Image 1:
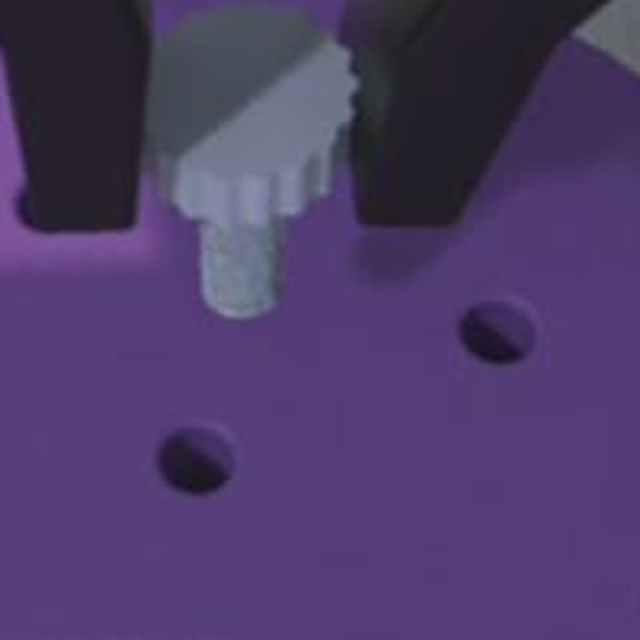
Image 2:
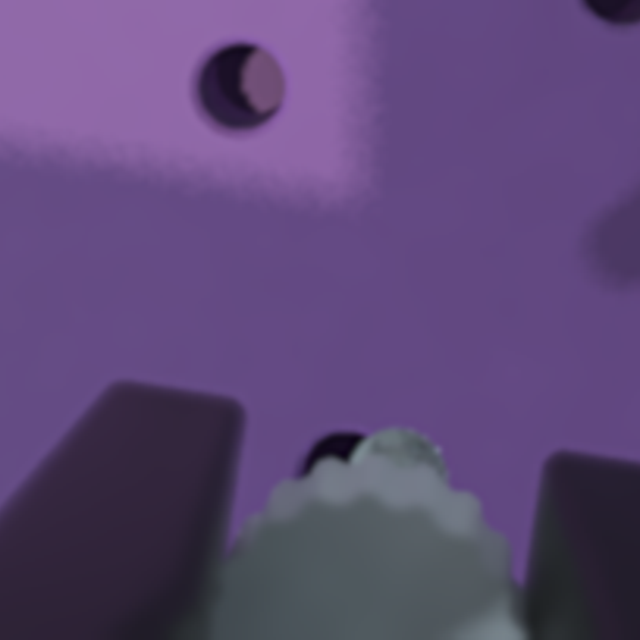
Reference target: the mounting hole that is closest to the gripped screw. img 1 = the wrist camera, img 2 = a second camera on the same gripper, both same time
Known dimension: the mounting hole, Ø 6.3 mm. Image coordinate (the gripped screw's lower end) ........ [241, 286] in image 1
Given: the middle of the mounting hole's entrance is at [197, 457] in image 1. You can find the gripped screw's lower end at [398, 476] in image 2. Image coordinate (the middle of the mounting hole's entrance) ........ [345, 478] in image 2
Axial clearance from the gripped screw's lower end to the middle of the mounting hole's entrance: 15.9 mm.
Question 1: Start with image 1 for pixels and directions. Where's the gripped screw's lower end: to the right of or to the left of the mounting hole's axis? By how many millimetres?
Right, 1.4 mm

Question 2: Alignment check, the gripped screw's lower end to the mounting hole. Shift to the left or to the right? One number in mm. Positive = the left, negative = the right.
1.4
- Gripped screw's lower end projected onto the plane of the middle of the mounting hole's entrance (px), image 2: [395, 396]

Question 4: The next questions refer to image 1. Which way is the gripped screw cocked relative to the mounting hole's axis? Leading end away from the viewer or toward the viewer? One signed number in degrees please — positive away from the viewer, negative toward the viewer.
1
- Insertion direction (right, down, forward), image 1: [0.06, 0.42, 0.90]

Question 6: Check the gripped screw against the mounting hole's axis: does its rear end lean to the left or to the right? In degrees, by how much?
Left, 5°
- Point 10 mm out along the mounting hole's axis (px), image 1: [206, 396]
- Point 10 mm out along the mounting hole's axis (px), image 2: [342, 534]
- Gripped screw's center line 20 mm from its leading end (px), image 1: [242, 120]

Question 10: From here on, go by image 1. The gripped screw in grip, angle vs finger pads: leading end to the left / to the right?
Right

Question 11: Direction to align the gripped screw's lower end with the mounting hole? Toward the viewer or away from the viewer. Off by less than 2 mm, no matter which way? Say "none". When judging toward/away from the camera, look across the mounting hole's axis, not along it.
Toward

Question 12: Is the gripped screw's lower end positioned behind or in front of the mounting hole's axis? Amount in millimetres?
Behind, 6.5 mm
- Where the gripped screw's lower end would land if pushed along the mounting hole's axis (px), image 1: [224, 391]
